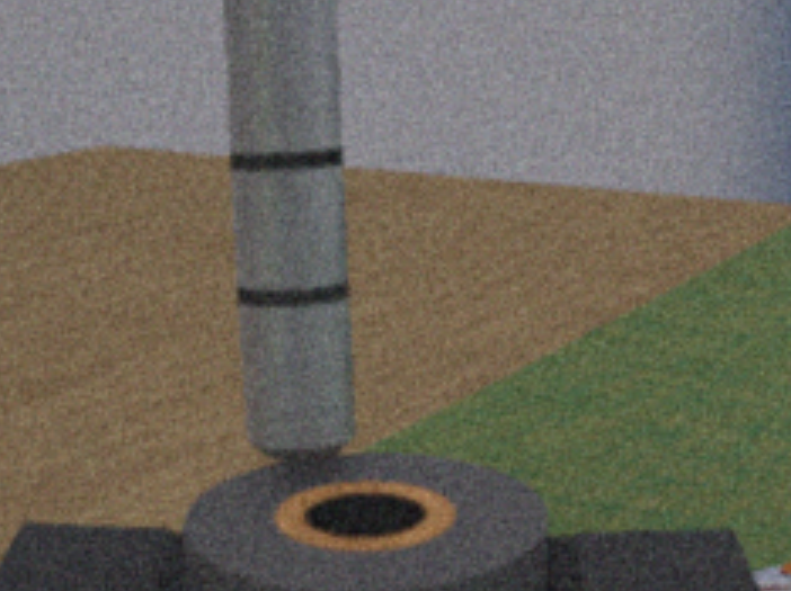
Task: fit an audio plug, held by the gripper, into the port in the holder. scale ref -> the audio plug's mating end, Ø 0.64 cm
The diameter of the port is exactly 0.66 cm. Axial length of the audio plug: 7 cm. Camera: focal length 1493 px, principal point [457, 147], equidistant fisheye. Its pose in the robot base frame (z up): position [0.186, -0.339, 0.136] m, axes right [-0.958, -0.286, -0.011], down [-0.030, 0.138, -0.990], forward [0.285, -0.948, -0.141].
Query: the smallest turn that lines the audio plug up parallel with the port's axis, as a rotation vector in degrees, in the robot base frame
[-5, -3, 0]

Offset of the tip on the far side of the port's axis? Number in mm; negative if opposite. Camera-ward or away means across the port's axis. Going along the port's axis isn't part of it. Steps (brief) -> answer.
Tip at [302, 451], port at [365, 515]
Gap along the axis ≈ 1.1 mm
Pushed straight in, it lands at [303, 469]
Its miss has a component of 47.2 px further from the camera
Scale that way ≈ 6.56 px/mm
Offset = 47.2 / 6.56 = 7.2 mm
Final answer: 7.2

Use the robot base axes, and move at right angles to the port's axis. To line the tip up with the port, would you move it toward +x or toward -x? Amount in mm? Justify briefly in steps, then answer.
Move to the right ≈ 3.4 mm, along [-0.93, -0.37, 0.00]
Move further from the camera ≈ -7.2 mm, along [0.37, -0.93, 0.01]
x: 3.4 × -0.93 + -7.2 × 0.37 = -5.8 mm
Final answer: 5.8 mm -x

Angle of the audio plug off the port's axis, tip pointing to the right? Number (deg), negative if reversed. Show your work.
Tip at [302, 451]
20 mm back along its center line: [283, 104]
If it were straight, that would be at [290, 106]
The difference has a component of 7.4 px to the left
At about 17.97 px/mm, that's 7.4 / 17.97 = 0.4 mm
Its back end leans asin(0.4 / 20) = 1° that way, so its tip points to the right
Final answer: 1

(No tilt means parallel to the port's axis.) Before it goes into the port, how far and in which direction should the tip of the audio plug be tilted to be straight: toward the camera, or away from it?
5° away from the camera

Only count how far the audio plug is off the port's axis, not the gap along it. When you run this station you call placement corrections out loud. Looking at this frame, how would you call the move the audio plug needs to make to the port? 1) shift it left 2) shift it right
2

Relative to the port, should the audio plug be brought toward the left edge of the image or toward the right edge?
It should be brought toward the right edge.

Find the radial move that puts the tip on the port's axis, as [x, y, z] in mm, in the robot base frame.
[-5.8, 5.4, 0.0]
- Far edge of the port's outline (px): [363, 492]
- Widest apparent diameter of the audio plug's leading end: 76 px
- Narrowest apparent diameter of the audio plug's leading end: 19 px
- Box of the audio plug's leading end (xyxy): [264, 442, 340, 461]
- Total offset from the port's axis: 7.9 mm
